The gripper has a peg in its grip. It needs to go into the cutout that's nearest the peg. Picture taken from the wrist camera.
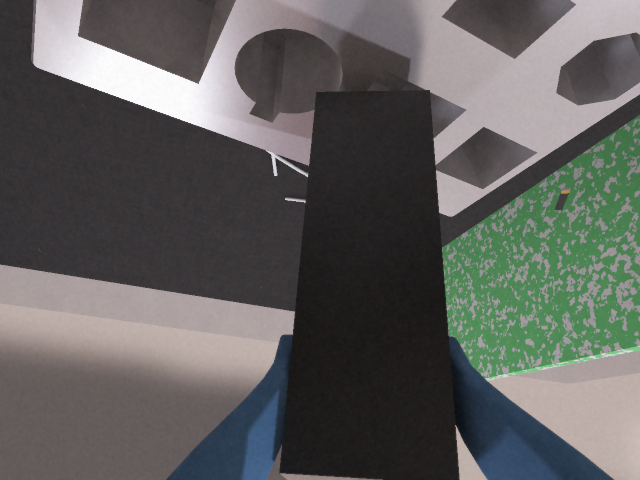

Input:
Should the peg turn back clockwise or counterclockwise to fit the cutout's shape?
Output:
clockwise

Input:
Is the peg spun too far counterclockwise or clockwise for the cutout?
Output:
Counterclockwise

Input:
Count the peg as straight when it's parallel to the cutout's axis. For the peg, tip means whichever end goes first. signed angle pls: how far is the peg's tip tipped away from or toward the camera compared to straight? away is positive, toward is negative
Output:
+2.3°

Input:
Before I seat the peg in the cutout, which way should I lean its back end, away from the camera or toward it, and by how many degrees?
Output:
Away from the camera, by 2.3 degrees.

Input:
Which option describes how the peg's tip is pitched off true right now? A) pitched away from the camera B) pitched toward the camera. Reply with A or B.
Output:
A

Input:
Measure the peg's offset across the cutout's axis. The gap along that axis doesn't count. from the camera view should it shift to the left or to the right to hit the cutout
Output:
to the right

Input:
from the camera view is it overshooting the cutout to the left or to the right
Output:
to the left

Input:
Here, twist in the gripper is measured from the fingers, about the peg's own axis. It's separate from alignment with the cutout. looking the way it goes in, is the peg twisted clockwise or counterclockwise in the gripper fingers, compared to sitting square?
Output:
counterclockwise

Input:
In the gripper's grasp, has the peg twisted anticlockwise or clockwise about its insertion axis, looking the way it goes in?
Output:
Anticlockwise

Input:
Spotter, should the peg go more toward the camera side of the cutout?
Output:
No

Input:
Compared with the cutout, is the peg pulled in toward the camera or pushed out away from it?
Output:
Pulled in

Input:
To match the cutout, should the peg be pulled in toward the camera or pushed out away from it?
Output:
Pushed out

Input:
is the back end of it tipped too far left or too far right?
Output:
left
